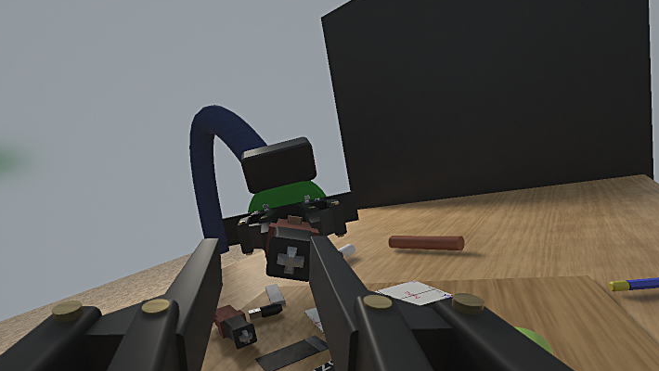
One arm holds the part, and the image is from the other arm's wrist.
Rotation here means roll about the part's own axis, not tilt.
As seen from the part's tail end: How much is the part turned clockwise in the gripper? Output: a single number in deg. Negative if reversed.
-19

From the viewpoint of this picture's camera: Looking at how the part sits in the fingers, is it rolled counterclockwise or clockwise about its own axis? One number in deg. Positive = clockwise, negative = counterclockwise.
+19
